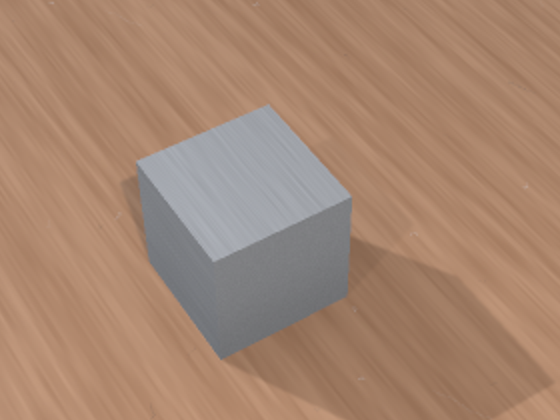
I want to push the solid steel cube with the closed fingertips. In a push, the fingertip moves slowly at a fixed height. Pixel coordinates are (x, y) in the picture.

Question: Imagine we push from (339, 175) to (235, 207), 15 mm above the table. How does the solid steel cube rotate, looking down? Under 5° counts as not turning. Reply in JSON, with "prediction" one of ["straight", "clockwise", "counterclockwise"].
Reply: {"prediction": "counterclockwise"}

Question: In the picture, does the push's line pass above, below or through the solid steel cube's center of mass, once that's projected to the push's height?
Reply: Above it

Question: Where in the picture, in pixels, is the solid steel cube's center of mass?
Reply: (244, 231)
